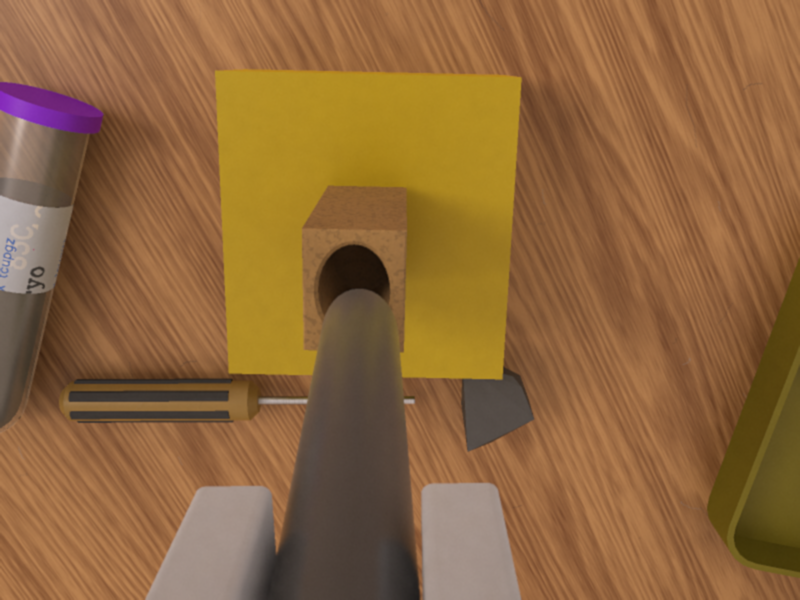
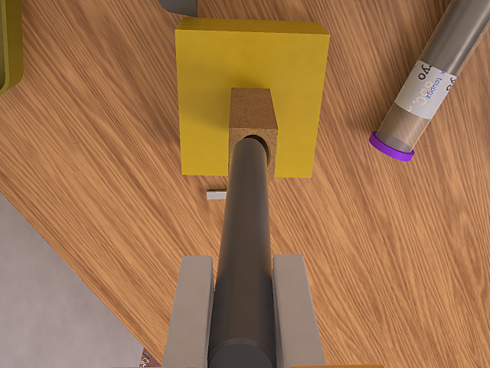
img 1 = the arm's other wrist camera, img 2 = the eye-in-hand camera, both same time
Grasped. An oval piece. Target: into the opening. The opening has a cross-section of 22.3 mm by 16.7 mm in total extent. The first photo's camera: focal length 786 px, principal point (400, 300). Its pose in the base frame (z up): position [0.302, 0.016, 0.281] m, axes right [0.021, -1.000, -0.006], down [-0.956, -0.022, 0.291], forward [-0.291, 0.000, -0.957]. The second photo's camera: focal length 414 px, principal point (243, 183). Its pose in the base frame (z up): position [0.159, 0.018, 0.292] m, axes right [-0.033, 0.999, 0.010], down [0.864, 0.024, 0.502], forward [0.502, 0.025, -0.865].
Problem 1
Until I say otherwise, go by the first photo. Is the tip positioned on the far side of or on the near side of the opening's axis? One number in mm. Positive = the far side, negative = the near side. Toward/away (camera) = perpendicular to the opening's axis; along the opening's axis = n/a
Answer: 5.1
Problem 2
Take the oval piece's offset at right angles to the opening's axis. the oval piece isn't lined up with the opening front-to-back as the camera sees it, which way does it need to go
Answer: forward, toward the camera
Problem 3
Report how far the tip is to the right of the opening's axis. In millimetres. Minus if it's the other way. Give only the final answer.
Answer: 3.2
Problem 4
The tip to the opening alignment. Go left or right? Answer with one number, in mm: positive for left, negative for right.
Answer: 3.2
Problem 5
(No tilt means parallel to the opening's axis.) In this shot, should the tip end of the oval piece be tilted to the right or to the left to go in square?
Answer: It should be tilted to the right.
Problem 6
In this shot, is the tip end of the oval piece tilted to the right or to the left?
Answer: It's tilted to the left.
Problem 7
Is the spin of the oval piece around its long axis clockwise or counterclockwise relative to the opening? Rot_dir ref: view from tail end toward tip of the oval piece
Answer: Counterclockwise
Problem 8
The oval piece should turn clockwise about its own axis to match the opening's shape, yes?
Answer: Yes
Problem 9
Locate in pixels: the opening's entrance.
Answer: (353, 292)
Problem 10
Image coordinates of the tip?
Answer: (360, 337)
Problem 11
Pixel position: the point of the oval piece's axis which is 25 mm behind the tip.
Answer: (357, 383)
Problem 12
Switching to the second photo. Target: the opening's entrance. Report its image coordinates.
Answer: (252, 156)
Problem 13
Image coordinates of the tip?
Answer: (248, 159)
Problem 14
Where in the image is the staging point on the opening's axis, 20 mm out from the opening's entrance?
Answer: (253, 175)
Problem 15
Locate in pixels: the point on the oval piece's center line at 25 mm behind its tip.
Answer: (247, 186)
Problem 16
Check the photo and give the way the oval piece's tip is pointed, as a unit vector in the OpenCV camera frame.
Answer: [0.03, -0.50, 0.87]
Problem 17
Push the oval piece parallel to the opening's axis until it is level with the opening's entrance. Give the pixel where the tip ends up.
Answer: (248, 145)
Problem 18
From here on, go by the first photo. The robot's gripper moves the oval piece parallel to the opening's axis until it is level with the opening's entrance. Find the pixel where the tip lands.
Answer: (363, 315)
